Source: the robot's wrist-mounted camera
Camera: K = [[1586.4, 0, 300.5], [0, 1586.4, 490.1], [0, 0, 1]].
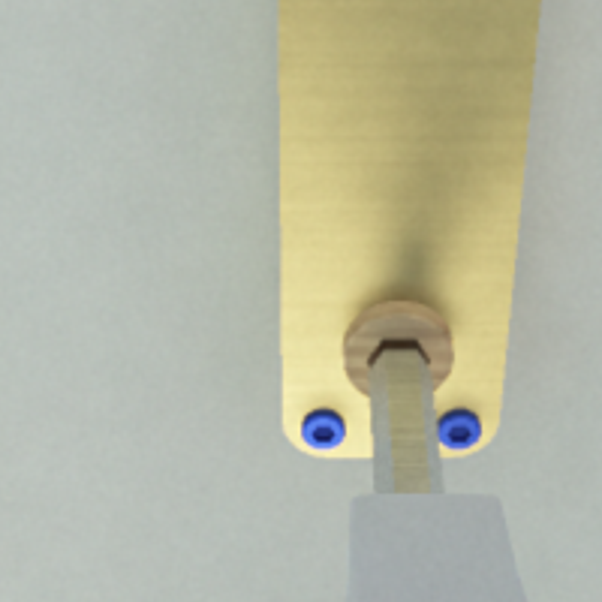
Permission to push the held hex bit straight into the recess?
Yes. It's lined up and straight, so push it straight in.
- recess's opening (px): (398, 361)
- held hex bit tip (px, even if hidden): (399, 370)
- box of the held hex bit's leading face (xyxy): [373, 351, 425, 390]
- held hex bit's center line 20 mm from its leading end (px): (407, 469)
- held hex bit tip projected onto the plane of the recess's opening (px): (398, 361)
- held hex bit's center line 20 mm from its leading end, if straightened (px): (407, 469)
